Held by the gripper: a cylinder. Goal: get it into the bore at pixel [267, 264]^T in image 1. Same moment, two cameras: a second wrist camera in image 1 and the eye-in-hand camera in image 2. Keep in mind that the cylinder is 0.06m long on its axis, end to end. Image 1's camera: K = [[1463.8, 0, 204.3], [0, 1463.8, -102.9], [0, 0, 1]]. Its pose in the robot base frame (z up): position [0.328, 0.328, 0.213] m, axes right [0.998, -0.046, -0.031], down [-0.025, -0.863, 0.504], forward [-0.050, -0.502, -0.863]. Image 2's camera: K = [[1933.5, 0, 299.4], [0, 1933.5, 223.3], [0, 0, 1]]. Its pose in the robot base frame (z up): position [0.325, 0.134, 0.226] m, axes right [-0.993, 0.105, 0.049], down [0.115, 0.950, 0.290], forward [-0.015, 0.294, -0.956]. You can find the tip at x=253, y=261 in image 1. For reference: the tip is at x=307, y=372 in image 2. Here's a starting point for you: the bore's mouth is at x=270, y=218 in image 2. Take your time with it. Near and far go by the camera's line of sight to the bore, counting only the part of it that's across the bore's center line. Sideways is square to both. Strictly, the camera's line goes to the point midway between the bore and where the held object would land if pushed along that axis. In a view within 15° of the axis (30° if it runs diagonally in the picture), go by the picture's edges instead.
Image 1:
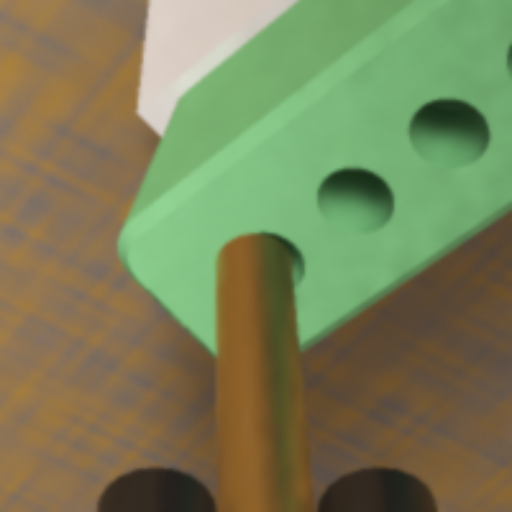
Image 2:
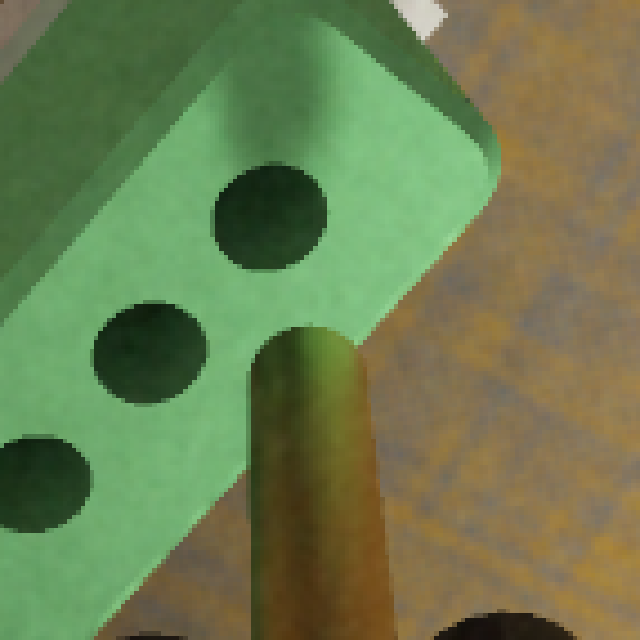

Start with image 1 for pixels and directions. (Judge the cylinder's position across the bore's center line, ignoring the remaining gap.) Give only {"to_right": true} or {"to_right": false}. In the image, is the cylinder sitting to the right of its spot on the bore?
{"to_right": false}
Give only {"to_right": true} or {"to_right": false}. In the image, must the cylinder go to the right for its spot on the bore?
{"to_right": true}
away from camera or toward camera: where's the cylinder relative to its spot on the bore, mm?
toward camera, 8.6 mm
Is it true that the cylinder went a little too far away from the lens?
No
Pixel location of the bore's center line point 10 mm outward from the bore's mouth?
x=256, y=308
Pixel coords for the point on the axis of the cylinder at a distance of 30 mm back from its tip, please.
x=261, y=428
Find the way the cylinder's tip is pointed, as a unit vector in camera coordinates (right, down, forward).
[0.00, -0.38, 0.93]
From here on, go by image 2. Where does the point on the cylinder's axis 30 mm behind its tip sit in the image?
x=320, y=585
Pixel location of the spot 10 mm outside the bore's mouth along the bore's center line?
x=294, y=268
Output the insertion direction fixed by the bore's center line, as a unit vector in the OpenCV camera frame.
[-0.22, -0.42, 0.88]
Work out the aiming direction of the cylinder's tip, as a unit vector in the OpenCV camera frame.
[-0.03, -0.43, 0.90]
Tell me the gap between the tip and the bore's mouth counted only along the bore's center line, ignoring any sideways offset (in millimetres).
12.1 mm
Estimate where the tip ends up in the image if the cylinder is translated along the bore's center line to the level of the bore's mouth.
x=278, y=306
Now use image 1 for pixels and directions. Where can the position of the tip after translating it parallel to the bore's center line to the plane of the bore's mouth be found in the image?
x=267, y=209
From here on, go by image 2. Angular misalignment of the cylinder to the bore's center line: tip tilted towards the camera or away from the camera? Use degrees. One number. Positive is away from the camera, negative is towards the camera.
4.3
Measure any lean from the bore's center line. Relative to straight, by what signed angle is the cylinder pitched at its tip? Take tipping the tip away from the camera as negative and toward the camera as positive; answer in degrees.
-4.3°
